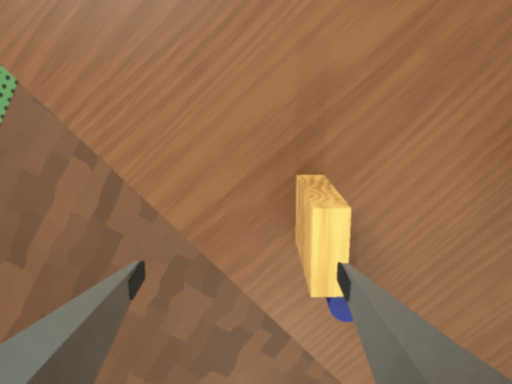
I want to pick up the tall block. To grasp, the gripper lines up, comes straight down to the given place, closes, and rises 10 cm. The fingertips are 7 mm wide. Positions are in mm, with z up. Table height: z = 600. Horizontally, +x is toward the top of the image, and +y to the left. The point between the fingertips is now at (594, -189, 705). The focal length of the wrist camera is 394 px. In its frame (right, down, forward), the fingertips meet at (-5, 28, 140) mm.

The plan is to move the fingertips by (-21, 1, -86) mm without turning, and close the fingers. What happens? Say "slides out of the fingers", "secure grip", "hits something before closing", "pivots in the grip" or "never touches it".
hits something before closing

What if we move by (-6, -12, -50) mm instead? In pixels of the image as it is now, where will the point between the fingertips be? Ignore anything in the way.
(270, 234)

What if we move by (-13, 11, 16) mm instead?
(207, 328)
